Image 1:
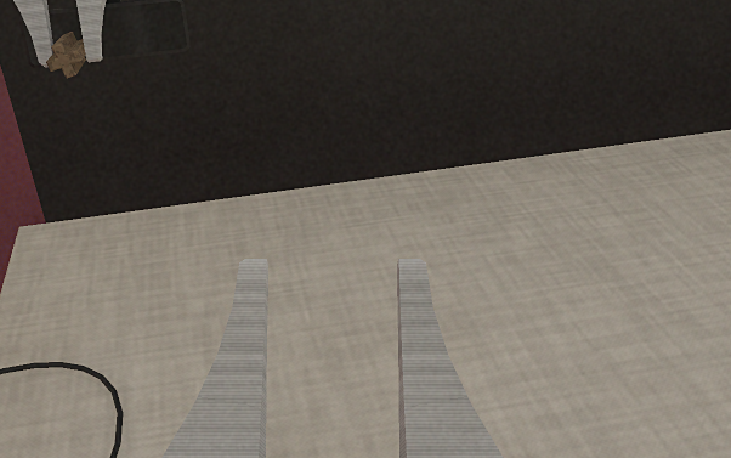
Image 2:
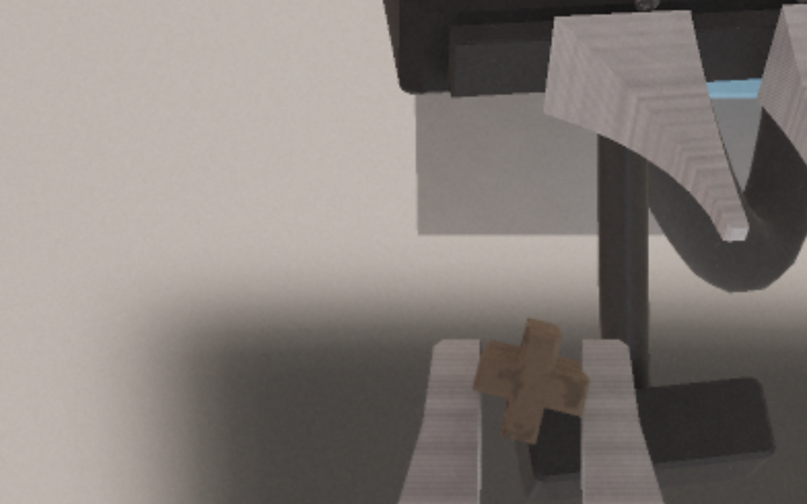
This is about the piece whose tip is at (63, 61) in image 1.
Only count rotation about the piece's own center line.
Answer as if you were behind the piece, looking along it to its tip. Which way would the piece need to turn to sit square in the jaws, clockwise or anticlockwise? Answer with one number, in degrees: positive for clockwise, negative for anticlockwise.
-14
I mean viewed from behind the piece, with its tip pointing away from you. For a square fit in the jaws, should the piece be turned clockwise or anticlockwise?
anticlockwise
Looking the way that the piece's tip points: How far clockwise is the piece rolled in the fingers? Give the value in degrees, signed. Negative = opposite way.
14
